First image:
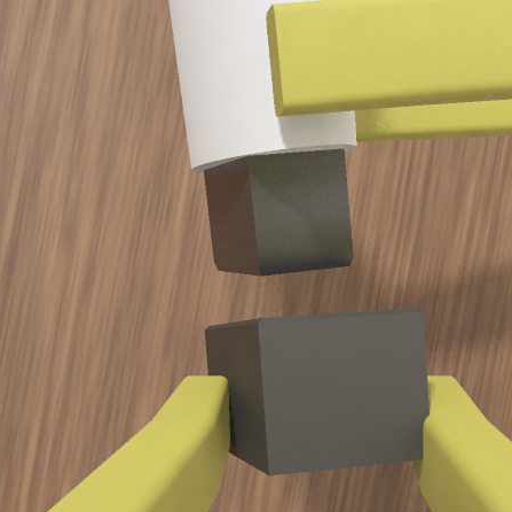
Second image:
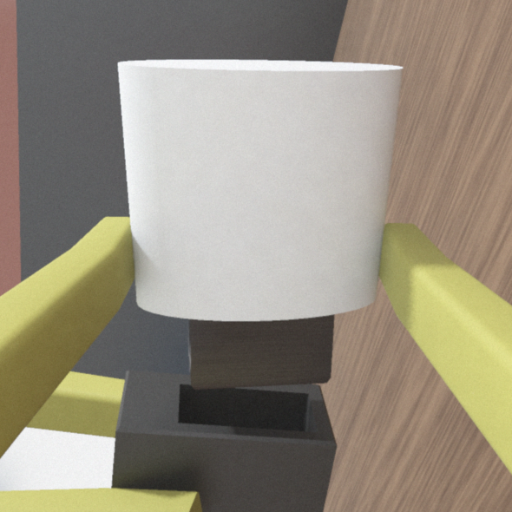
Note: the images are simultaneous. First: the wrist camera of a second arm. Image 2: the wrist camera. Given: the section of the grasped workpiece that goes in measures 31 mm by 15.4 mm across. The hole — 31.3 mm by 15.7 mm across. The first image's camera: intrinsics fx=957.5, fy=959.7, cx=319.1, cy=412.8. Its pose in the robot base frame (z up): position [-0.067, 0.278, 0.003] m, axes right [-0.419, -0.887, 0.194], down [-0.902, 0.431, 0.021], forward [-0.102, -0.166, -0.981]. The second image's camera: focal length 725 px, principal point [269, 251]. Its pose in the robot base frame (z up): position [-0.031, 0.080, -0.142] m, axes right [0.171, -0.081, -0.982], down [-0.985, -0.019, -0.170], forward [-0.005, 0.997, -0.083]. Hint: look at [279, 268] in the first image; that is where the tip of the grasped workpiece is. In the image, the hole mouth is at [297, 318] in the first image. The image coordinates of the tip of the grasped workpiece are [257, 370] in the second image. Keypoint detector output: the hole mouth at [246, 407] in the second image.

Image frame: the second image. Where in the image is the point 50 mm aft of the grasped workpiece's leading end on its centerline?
[261, 155]

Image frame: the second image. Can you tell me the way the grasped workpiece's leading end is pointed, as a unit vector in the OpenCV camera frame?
[-0.02, 0.95, 0.32]

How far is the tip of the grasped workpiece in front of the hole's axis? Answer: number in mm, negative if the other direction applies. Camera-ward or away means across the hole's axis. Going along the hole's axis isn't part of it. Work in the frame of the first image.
-0.8

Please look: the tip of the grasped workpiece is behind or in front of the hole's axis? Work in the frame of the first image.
Behind

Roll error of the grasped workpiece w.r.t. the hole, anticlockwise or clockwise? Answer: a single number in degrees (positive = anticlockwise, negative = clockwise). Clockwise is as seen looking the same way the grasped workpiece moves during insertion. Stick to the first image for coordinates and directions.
3

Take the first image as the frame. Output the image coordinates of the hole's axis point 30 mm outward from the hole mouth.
[284, 138]

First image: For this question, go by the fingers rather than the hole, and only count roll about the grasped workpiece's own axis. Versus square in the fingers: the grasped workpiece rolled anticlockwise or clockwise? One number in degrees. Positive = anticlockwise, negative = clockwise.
8

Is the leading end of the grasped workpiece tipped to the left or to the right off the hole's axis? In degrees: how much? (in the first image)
Right, 2°

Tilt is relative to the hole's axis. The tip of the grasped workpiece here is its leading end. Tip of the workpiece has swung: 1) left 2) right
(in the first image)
2

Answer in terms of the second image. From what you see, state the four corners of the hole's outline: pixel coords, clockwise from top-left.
[179, 383], [308, 393], [318, 432], [178, 422]

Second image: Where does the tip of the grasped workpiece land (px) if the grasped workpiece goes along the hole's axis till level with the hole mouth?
[252, 402]

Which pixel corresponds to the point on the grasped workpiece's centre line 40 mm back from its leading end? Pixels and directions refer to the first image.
[254, 18]

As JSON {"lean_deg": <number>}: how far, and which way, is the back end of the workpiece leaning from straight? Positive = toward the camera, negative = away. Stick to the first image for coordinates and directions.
{"lean_deg": 7}

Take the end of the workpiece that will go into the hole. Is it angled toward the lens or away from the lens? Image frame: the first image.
Away from the lens

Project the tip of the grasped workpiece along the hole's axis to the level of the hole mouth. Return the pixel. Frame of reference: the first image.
[283, 319]
